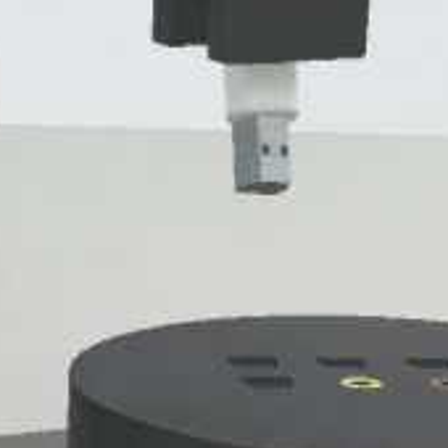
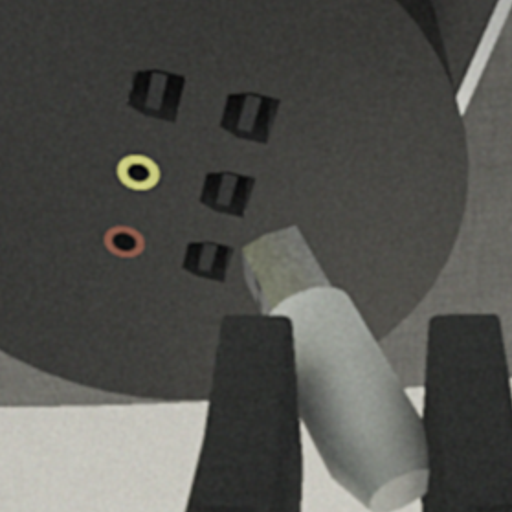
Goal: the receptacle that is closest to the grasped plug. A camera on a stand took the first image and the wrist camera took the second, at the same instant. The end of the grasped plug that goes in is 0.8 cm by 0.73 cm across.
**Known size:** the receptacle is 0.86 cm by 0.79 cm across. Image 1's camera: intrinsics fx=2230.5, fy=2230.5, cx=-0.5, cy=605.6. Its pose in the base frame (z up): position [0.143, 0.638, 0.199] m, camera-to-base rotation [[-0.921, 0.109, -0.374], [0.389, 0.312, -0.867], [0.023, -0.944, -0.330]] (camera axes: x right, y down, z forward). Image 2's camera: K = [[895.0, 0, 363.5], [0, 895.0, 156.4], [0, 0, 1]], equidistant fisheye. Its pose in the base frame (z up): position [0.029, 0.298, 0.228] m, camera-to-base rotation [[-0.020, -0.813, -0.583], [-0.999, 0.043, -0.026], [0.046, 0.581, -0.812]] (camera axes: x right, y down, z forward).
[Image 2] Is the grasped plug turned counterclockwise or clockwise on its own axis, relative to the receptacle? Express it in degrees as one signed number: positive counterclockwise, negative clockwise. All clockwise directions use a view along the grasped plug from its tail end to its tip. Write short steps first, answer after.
Across its tip, its midline runs from (242, 262) to (295, 246)
Matched to the receptacle, that would run from (243, 256) to (294, 252)
So it's rolled about 18° counterclockwise
Final answer: 18

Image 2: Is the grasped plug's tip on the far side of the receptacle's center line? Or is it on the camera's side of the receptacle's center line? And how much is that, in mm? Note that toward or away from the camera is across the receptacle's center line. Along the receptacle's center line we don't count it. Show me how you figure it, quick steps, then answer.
Image 2: tip at (269, 254), receptacle at (248, 116)
Image 1: tip at (265, 189), receptacle at (254, 362)
Let g be the gap along the axis, d the offset away from image 2's camera, and s the offset to the right in image 2
s ≈ 4.4 mm
In image 2 it looks 17.2 mm out along the axis: 0.55 g + 0.84 d - 0.02 s = 17.2
In image 1 it looks 29.1 mm out along the axis: 0.98 g + 0.08 d + 0.21 s = 29.1
Solving: g = 28.6 mm, d = 1.9 mm
Final answer: 1.9 mm to the far side

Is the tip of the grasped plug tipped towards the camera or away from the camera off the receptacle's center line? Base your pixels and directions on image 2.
Towards

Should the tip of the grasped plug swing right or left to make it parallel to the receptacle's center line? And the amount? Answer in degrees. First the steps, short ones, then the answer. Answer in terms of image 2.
Tip at (269, 254)
30 mm back along its center line: (370, 439)
If it were straight, that would be at (260, 445)
The difference has a component of 111.7 px right
At about 9.43 px/mm, that's 111.7 / 9.43 = 11.8 mm
Its tail end leans asin(11.8 / 30) = 23° that way, so its tip points left
Final answer: 23° right
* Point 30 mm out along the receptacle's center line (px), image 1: (264, 185)
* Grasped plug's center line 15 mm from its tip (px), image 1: (262, 101)
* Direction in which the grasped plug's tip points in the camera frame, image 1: [0.03, 1.00, -0.07]
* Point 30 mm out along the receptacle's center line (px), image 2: (235, 247)
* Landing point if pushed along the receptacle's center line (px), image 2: (276, 129)
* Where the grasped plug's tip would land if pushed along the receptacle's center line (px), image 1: (255, 356)

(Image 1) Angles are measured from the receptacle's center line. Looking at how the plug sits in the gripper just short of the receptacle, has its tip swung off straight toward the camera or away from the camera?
Its tip has swung 23° toward the camera.

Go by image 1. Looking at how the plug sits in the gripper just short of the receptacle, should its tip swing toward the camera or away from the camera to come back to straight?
Its tip should swing 23° away from the camera.
